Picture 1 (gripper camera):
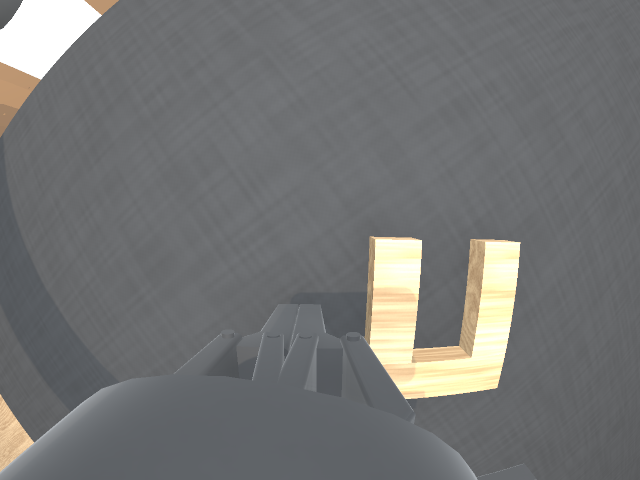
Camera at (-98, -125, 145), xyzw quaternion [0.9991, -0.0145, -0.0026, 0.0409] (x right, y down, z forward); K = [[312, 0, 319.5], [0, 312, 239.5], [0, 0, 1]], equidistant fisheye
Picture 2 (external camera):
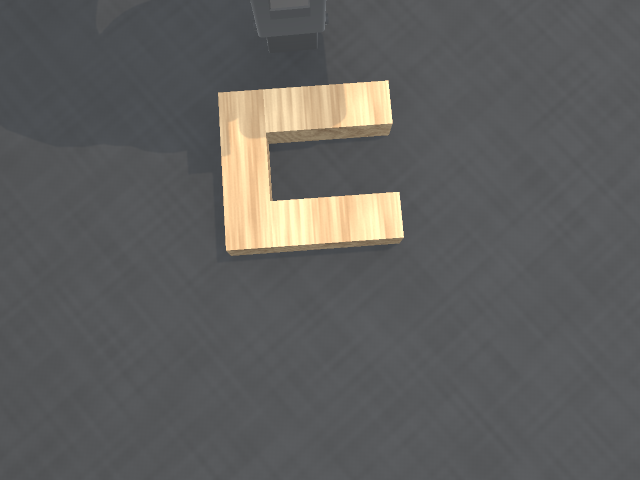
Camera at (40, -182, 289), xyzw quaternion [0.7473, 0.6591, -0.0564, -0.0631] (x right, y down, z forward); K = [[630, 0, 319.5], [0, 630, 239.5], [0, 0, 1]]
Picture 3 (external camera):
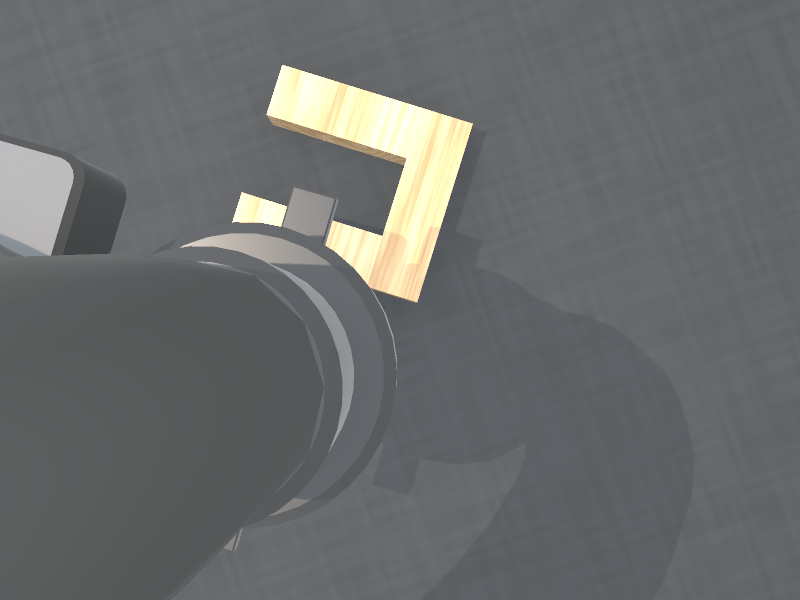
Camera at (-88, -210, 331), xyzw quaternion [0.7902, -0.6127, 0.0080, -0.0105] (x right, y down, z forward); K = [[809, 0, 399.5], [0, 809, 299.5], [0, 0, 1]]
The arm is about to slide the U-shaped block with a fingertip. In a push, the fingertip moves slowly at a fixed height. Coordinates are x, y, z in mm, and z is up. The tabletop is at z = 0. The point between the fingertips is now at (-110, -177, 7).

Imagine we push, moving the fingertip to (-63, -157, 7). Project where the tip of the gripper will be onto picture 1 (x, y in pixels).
(399, 282)

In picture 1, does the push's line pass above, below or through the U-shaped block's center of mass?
Above it

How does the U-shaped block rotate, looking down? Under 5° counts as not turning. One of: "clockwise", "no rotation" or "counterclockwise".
clockwise
